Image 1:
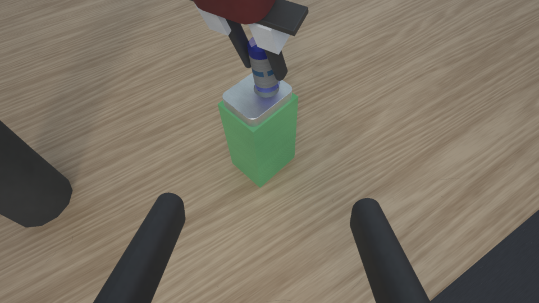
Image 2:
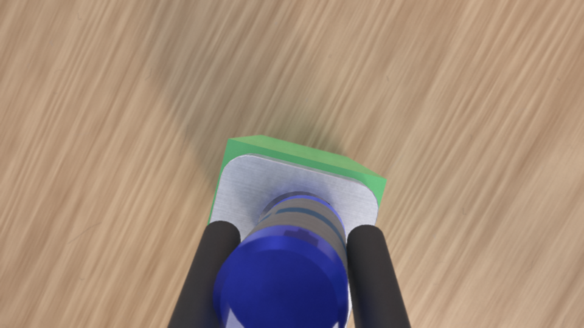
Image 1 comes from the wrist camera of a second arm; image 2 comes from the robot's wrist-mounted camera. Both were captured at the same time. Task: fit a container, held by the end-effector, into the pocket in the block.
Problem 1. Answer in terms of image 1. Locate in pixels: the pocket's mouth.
[266, 88]

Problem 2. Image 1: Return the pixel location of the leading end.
[267, 85]

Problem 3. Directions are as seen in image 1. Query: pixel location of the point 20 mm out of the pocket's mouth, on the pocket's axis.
[265, 73]

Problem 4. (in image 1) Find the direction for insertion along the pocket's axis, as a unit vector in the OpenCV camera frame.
[0.04, 0.56, 0.83]

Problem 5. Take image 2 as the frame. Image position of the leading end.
[303, 235]

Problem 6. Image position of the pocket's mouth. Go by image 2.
[298, 233]

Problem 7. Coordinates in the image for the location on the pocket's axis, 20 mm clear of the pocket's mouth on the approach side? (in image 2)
[298, 251]

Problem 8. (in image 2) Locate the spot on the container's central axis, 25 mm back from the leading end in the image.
[294, 260]

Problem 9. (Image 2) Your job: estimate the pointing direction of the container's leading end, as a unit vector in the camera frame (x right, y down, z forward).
[0.12, -0.08, 0.99]

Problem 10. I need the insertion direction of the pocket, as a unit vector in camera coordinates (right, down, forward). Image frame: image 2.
[0.02, -0.08, 1.00]

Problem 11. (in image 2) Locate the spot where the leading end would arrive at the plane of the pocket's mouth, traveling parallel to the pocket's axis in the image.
[303, 232]

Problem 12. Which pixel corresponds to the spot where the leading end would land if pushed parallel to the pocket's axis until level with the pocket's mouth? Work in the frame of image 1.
[267, 88]

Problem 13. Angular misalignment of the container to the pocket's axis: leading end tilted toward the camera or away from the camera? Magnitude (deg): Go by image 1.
Toward, 2.9 degrees

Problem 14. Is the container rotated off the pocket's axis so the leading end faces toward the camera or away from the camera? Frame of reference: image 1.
Toward

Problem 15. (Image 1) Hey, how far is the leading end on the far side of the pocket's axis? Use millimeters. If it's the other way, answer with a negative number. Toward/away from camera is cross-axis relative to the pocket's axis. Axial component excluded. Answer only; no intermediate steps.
0

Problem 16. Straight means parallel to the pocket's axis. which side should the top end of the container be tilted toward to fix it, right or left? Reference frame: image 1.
right

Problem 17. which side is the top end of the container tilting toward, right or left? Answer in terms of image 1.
left
